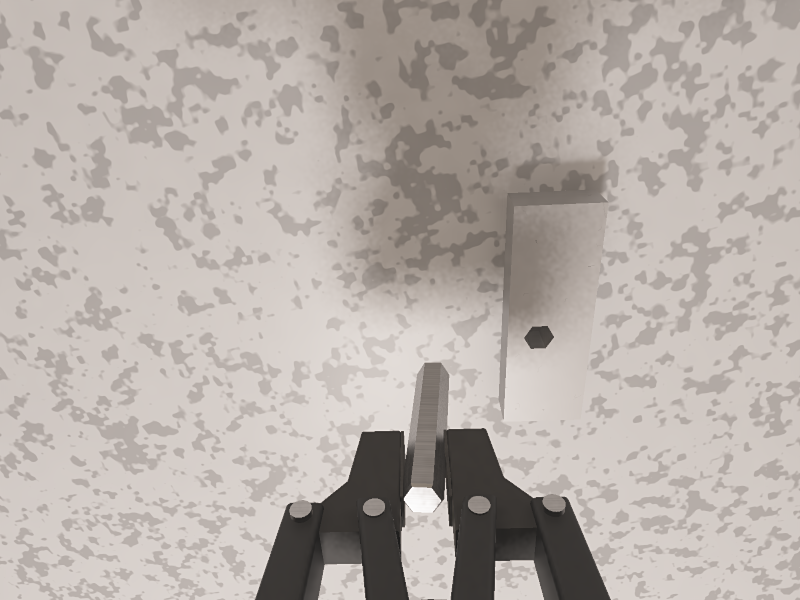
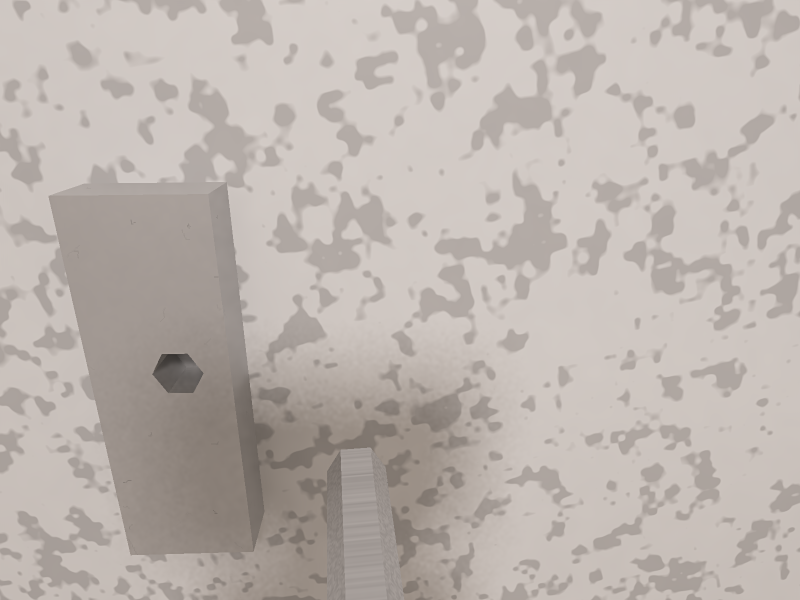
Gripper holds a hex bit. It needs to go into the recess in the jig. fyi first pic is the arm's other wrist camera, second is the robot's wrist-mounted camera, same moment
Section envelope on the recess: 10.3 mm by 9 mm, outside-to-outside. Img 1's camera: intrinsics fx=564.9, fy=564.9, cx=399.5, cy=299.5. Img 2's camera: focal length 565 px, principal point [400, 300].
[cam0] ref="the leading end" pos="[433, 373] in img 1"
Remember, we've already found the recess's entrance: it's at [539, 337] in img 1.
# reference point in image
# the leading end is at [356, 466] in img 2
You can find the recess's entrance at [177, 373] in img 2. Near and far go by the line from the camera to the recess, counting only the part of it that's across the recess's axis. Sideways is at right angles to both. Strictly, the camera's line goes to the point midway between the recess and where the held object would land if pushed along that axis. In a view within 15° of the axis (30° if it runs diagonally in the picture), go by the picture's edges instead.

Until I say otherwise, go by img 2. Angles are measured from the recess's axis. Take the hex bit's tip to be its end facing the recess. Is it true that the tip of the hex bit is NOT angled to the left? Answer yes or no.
no
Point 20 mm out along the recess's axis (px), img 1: [552, 371]
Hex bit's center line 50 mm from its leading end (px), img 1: [422, 496]
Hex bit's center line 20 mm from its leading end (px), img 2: [363, 566]
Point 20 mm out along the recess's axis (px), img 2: [138, 430]
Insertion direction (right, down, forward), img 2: [-0.03, -0.36, 0.93]
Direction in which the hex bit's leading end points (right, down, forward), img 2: [-0.12, -0.40, 0.91]
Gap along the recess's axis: 25 mm
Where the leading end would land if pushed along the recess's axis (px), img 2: [361, 389]
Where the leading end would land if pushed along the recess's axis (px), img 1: [430, 329]
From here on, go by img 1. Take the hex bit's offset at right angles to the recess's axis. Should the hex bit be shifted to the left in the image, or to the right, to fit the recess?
It should be shifted to the right.
